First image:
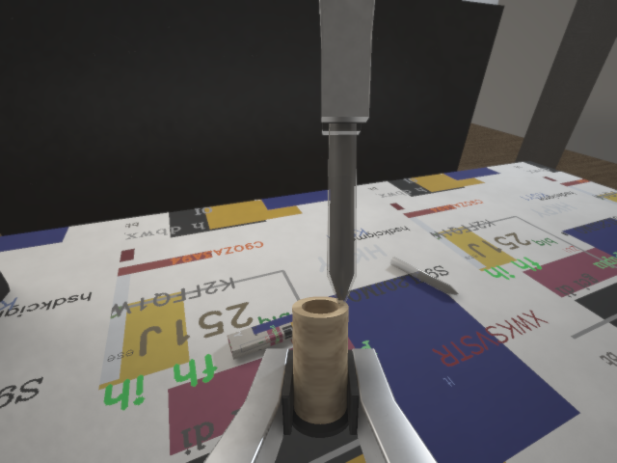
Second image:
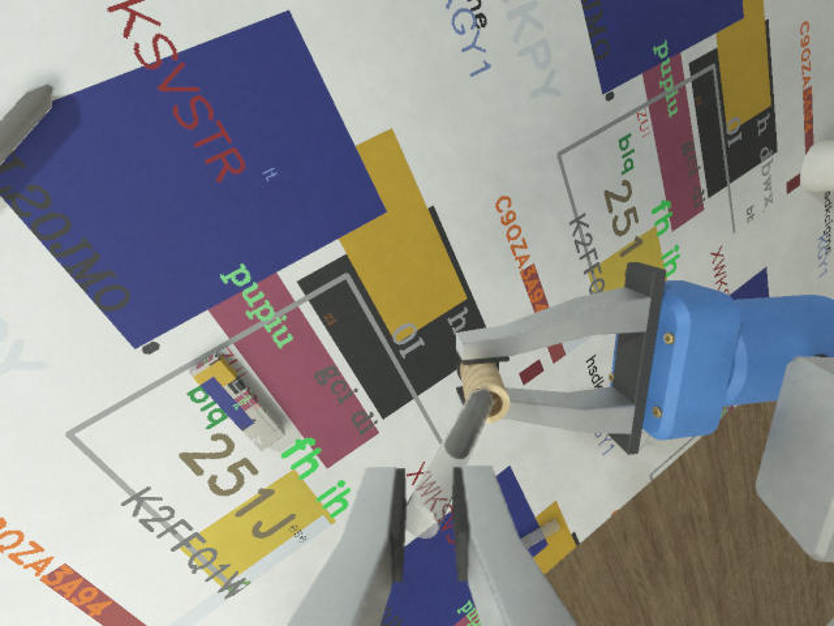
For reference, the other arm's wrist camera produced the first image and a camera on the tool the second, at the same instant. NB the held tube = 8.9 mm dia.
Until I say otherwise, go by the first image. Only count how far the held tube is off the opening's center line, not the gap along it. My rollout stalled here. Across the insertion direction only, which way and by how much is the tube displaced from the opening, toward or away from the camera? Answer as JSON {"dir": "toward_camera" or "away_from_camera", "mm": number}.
{"dir": "away_from_camera", "mm": 1}
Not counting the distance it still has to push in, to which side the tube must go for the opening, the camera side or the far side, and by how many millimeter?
To the camera side, 1 mm.
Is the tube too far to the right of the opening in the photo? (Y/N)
Y
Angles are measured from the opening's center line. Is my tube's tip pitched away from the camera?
No.
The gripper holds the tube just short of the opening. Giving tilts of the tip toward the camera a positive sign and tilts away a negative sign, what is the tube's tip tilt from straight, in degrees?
+20°
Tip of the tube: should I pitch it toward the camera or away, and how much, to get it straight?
Away, 20°
